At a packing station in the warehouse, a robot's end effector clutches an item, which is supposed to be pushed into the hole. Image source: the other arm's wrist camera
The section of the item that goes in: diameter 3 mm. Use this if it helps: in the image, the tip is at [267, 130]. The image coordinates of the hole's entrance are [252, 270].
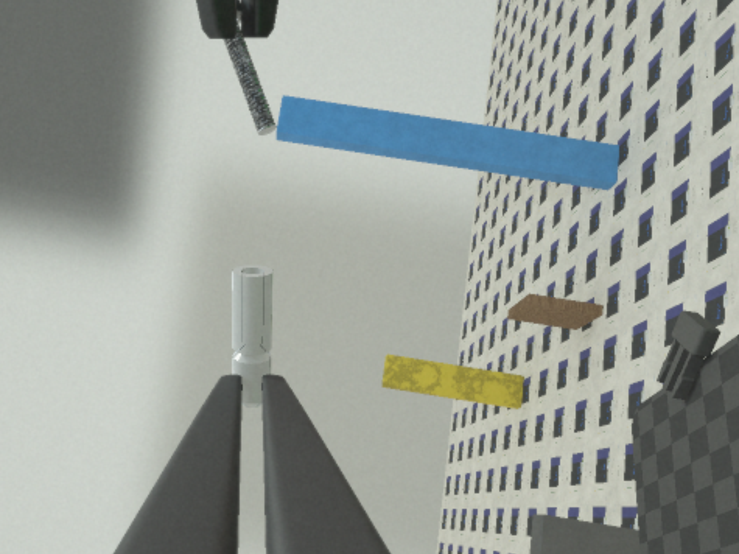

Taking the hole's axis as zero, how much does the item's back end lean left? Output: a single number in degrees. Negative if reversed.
20.1
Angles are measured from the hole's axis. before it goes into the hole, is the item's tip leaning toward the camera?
yes
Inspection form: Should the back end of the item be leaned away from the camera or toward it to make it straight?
The back end should be leaned 27.8° toward the camera.
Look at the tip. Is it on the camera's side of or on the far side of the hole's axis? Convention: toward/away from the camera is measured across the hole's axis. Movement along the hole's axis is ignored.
camera's side
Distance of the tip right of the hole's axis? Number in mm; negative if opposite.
2.2
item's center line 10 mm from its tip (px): [244, 68]
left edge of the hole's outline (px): [241, 270]
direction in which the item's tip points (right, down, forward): [0.34, 0.94, -0.07]
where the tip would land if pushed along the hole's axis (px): [265, 276]
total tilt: 33.8°
